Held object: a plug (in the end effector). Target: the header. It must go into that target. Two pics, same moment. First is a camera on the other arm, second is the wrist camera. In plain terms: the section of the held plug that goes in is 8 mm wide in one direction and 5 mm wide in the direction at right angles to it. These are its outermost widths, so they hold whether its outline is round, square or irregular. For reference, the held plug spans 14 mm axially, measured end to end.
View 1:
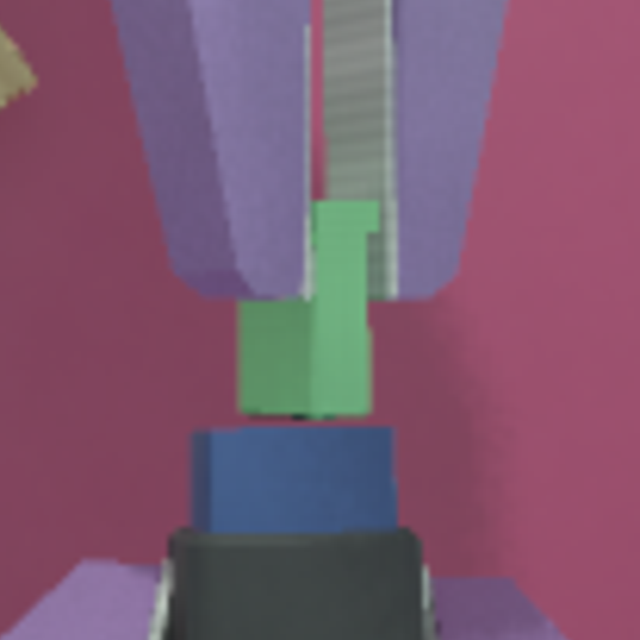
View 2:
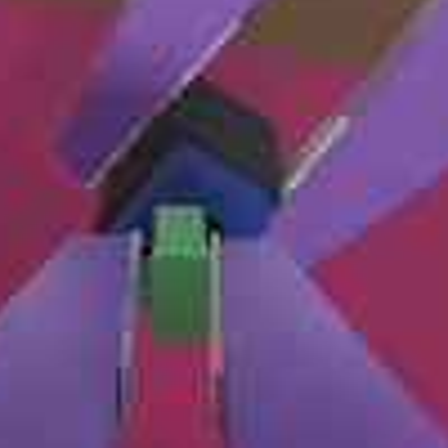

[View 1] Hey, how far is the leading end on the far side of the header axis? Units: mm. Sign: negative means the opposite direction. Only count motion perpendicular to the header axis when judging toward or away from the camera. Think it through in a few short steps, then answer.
View 1: leading end at (304, 416), header at (286, 429)
View 2: leading end at (178, 238), header at (184, 244)
Let g be the gap along the axis, d the offset away from view 1's camera, and s the offset to the right in view 1
s ≈ 1.2 mm
In view 1 it looks 0.9 mm out along the axis: 1.0 g - 0.02 d = 0.9
In view 2 it looks -0.6 mm out along the axis: 0.49 g + 0.68 d - 0.54 s = -0.6
Solving: g = 0.9 mm, d = -0.6 mm
So: -0.6

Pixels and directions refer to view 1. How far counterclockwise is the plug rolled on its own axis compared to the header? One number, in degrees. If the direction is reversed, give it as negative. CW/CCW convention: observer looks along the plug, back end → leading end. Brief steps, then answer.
Across its leading end, its midline runs from (276, 418) to (332, 413)
Matched to the header, that would run from (267, 416) to (341, 415)
So it's rolled about 33° counterclockwise
So: 33
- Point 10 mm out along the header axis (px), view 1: (283, 282)
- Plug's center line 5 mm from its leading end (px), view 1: (303, 341)
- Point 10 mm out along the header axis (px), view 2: (180, 292)
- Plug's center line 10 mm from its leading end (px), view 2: (180, 280)
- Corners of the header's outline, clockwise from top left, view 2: (185, 201), (230, 229), (183, 285), (138, 258)
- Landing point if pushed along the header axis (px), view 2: (179, 234)
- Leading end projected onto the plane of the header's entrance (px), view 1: (304, 429)
